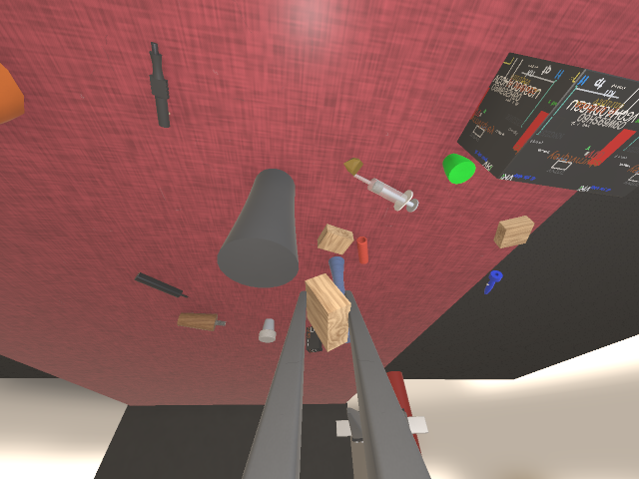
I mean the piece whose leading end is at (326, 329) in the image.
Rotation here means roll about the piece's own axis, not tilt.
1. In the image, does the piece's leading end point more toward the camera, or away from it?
Away

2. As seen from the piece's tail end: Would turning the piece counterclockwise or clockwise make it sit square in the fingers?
Clockwise
